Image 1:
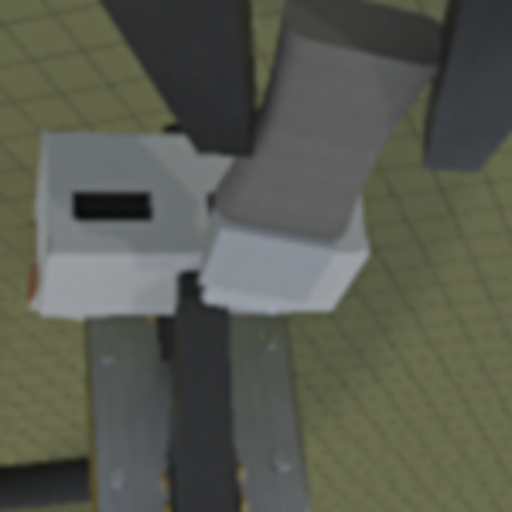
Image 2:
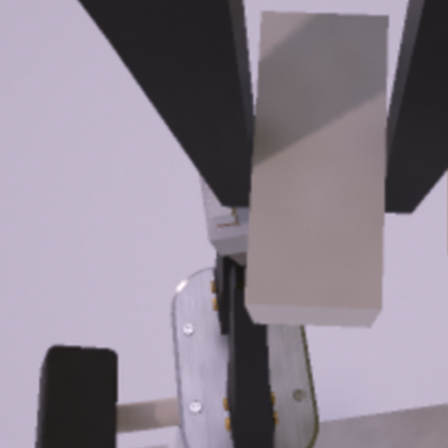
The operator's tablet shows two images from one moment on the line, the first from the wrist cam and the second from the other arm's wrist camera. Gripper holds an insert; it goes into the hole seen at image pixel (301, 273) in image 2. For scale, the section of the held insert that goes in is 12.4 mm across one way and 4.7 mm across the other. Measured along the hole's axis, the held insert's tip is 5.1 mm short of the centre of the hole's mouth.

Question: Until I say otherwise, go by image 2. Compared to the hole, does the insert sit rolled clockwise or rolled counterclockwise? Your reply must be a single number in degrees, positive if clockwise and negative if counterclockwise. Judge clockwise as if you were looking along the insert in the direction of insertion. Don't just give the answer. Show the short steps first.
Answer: Across its tip, its midline runs from (207, 190) to (227, 187)
Matched to the hole, that would run from (207, 188) to (227, 189)
So it's rolled about 12° clockwise
Answer: 12
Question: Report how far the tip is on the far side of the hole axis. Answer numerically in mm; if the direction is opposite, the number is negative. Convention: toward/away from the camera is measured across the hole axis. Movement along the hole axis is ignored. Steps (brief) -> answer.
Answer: Image 2: tip at (217, 189), hole at (301, 273)
Image 1: tip at (240, 296), hole at (112, 205)
Let g be the gap along the axis, d the offset away from image 2's camera, and s the offset to the right in image 2
s ≈ -12.8 mm
In image 2 it looks -19.3 mm out along the axis: 0.19 g - 0.96 d - 0.2 s = -19.3
In image 1 it looks -9.8 mm out along the axis: 0.48 g - 0.04 d + 0.88 s = -9.8
Solving: g = 5.0 mm, d = 23.8 mm
Answer: 23.8
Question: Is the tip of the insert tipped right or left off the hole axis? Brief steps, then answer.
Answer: Tip at (217, 189)
50 mm back along its center line: (245, 239)
If it were straight, that would be at (238, 242)
The difference has a component of 8.1 px right
At about 3.55 px/mm, that's 8.1 / 3.55 = 2.3 mm
Its tail end leans asin(2.3 / 50) = 3° that way, so its tip points left
Answer: left
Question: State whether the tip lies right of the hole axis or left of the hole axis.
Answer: left
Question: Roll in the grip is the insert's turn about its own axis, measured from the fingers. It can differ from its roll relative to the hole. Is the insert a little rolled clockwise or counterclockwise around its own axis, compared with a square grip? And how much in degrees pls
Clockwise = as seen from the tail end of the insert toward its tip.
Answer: 0 deg
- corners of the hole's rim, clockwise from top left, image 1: (73, 192), (149, 193), (151, 219), (74, 219)
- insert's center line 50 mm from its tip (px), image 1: (322, 125)
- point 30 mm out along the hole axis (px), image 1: (133, 111)
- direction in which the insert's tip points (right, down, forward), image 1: [-0.28, 0.46, 0.85]
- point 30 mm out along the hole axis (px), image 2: (302, 297)
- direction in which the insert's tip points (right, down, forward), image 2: [-0.05, -0.18, -0.98]
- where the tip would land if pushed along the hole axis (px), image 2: (215, 181)
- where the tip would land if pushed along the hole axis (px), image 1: (234, 308)
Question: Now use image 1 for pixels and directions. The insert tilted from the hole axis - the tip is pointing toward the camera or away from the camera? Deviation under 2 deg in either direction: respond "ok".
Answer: toward
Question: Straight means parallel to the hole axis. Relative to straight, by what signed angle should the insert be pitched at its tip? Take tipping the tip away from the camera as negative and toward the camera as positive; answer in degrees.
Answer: -3°
